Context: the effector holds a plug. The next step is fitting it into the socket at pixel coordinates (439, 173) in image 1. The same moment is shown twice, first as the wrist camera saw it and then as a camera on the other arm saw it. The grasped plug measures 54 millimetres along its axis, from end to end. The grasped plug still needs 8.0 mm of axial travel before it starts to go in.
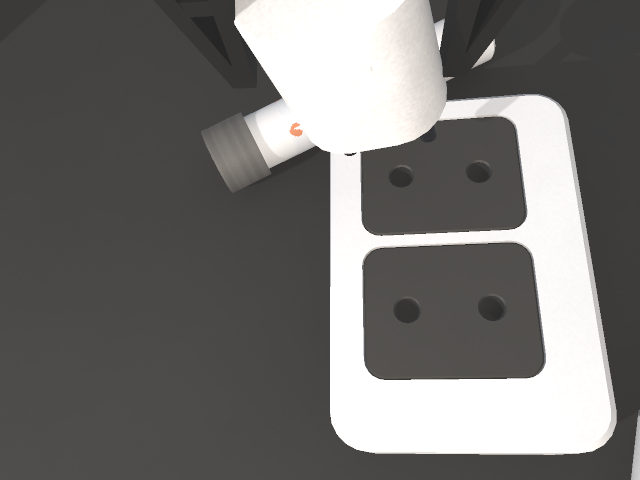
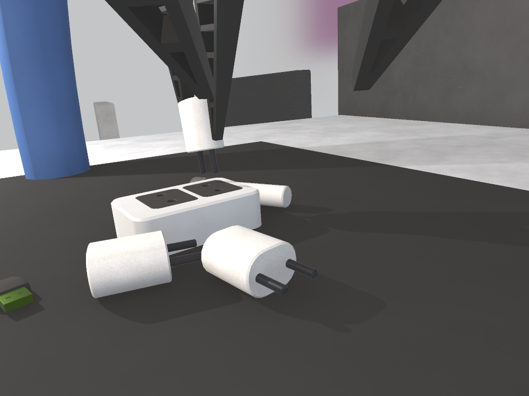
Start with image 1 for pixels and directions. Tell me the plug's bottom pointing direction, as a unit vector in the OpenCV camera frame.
[0.31, 0.35, 0.88]

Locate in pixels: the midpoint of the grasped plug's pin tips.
(389, 142)

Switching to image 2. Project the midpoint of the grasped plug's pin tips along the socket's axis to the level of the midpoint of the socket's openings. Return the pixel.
(210, 183)

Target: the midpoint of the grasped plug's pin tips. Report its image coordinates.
(209, 172)

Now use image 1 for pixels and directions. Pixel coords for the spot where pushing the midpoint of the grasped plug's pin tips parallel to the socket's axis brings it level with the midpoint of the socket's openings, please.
(390, 158)

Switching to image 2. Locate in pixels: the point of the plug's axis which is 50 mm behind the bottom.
(197, 104)

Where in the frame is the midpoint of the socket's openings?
(212, 187)

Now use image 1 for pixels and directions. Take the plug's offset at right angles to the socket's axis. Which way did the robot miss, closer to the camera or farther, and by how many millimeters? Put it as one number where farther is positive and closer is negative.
+4.6 mm

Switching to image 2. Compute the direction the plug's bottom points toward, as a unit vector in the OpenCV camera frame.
[0.15, 0.98, 0.15]

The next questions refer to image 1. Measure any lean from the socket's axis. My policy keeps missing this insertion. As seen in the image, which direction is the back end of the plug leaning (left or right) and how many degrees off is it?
Left, 10 degrees

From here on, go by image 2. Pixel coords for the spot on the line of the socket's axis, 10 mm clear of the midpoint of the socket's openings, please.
(210, 174)

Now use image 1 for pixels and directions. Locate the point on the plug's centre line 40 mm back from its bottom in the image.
(343, 33)
